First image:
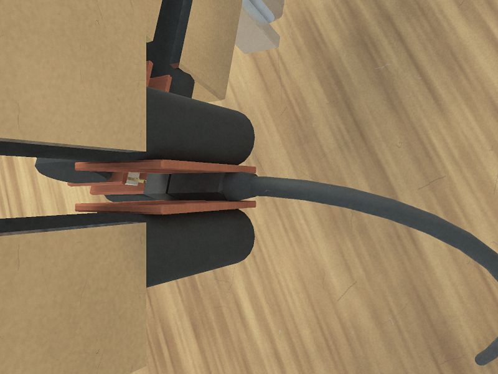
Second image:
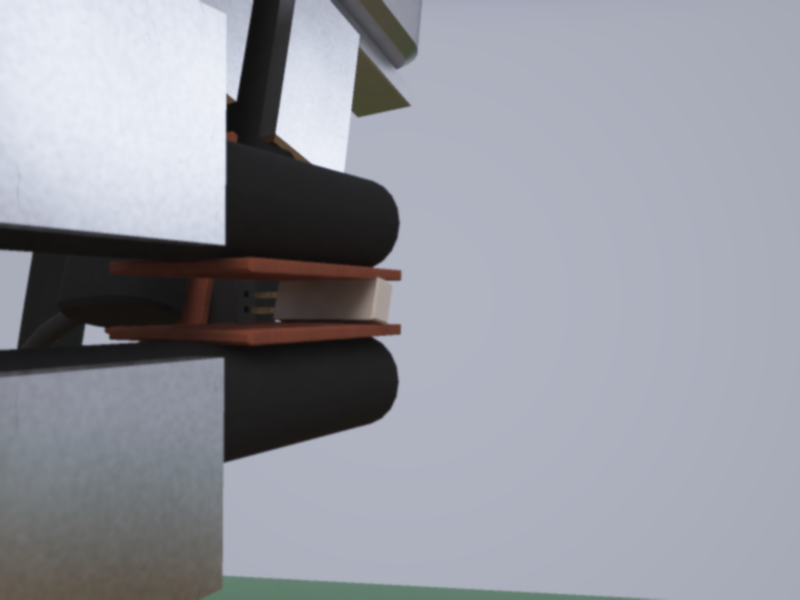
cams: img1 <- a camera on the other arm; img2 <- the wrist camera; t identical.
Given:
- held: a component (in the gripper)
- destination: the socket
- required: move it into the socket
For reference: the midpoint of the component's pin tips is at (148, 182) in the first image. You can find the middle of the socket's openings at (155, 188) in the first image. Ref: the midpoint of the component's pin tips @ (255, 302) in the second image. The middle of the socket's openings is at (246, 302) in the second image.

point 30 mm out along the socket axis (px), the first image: (78, 190)
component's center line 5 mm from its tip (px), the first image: (135, 179)
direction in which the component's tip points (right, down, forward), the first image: [0.80, 0.16, -0.57]
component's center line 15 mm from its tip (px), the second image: (320, 302)
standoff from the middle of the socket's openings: 3 mm
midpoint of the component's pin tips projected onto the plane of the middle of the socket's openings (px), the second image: (239, 302)
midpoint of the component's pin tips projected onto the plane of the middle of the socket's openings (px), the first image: (156, 182)

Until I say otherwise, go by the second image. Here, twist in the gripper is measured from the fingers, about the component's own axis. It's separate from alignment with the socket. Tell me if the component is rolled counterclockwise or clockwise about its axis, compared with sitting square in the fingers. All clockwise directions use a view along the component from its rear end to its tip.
clockwise

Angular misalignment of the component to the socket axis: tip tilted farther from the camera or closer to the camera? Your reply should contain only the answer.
farther

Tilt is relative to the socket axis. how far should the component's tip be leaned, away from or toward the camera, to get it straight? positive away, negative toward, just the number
-11°

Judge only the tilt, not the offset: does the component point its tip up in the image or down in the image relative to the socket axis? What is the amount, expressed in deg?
1° down

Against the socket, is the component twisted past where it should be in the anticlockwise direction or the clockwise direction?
clockwise

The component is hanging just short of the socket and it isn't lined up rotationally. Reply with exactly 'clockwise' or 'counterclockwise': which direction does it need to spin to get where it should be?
counterclockwise

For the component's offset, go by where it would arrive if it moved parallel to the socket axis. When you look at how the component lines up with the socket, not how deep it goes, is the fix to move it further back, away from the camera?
Yes

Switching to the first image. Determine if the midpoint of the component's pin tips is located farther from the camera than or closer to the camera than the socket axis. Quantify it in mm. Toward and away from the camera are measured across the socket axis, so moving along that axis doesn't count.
1 mm farther
